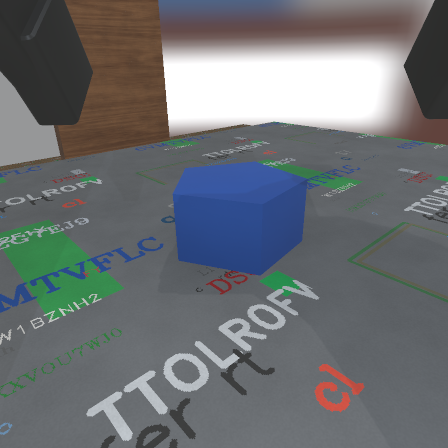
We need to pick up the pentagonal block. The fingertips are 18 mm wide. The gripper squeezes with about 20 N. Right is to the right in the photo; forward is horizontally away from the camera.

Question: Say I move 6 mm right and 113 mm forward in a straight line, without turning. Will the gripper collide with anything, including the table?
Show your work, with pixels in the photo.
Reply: Path of the gripper's tip: (247, 93) to (245, 76)
Height above the table: 92 mm to 92 mm
Nothing is in the way.
Answer: No.
